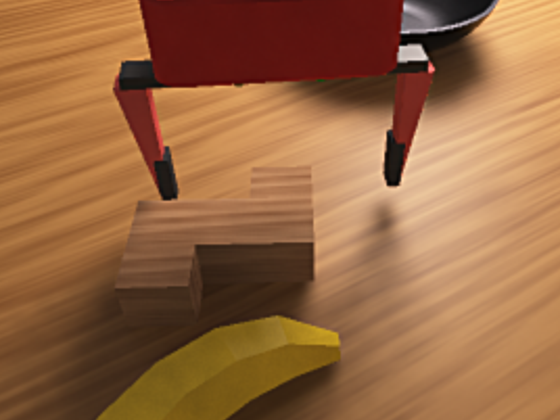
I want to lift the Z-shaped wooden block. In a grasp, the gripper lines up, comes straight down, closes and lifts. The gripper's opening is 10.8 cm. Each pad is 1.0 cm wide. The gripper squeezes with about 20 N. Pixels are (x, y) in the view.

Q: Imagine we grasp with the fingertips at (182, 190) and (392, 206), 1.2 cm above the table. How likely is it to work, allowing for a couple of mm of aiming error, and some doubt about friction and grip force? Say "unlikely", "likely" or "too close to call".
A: likely
